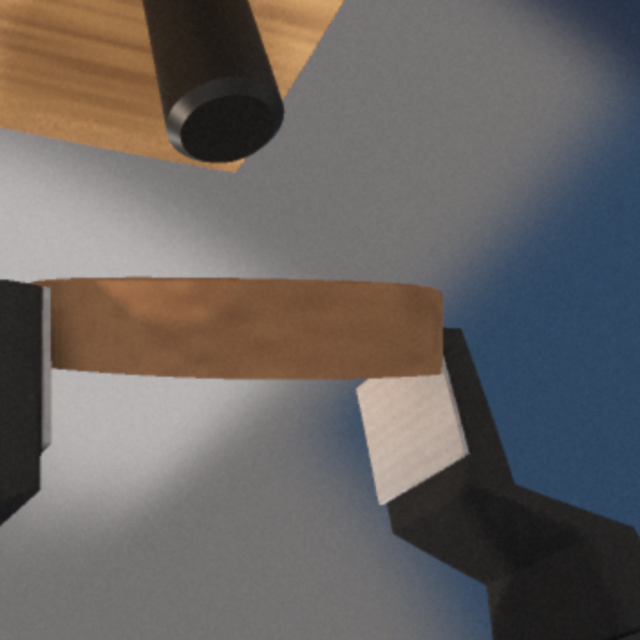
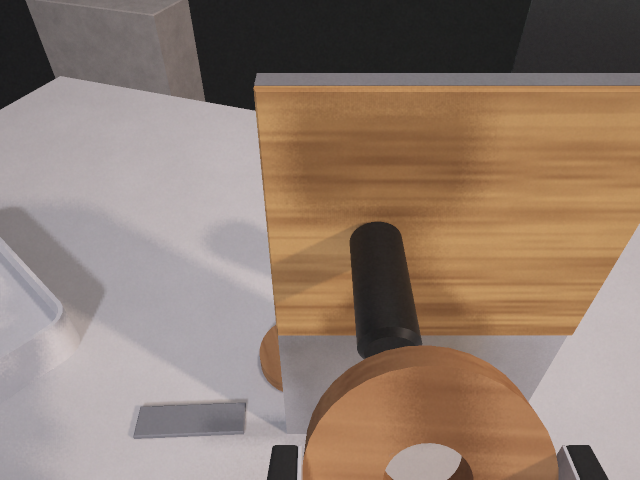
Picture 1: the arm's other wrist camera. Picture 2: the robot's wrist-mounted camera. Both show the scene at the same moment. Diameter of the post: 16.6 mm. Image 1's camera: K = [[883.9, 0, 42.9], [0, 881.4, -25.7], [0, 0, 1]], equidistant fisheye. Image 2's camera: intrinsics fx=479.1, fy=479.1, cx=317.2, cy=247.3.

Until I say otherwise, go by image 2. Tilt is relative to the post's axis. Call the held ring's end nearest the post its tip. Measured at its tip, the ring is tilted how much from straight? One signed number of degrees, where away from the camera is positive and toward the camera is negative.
+31°
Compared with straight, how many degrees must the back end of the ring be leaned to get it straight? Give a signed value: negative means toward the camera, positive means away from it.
+31°
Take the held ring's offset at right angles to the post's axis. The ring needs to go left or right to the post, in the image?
Left
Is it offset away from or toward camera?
Toward
